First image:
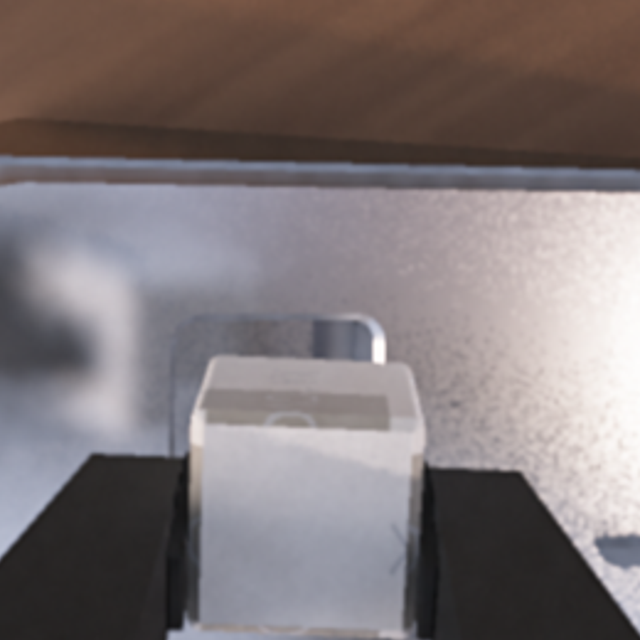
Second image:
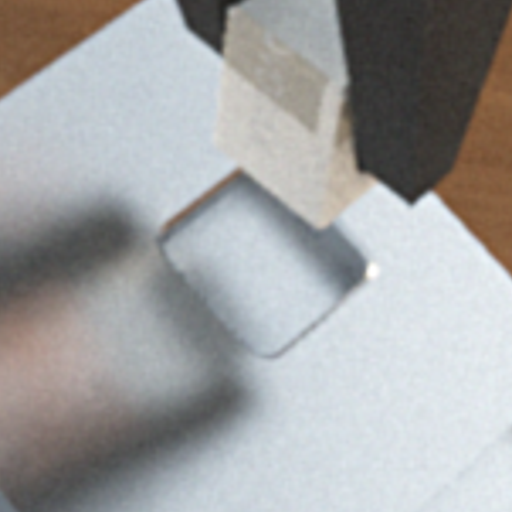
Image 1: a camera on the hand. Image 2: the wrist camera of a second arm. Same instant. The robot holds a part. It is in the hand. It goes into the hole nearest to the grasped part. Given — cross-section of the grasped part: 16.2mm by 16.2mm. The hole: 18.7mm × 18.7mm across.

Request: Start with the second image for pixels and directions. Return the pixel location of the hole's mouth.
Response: [268, 252]
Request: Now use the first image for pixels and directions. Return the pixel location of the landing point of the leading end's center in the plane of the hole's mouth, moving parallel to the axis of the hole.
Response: [249, 401]
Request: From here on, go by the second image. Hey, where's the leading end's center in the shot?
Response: [315, 151]
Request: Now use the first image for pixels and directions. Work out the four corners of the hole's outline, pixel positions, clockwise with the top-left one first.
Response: [178, 322], [378, 321], [368, 516], [174, 523]
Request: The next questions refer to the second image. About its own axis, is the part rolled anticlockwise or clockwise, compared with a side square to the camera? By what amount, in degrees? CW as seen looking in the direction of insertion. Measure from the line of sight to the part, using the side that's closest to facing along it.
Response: 35.7 degrees clockwise
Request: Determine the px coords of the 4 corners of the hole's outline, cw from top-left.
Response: [155, 237], [270, 148], [378, 267], [266, 360]
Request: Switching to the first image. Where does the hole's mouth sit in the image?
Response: [276, 422]
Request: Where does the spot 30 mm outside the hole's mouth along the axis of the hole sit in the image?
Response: [374, 513]
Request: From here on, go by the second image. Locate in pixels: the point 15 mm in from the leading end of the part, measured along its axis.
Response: [330, 60]
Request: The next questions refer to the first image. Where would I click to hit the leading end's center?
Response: [307, 455]
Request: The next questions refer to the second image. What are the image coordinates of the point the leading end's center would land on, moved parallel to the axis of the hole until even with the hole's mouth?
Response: [265, 226]
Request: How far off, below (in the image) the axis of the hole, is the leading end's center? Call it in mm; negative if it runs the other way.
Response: -3.2
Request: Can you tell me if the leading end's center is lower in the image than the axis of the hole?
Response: no
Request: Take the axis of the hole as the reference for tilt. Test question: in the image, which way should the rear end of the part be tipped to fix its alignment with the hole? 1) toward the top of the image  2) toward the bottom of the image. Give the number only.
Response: 2
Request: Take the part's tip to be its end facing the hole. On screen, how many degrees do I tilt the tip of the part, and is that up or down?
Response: 11.8°, up
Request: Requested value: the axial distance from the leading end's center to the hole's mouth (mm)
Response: 19.6
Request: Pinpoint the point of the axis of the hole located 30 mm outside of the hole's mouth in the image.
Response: [347, 136]
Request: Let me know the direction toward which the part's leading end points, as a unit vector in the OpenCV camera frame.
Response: [-0.17, 0.64, 0.75]
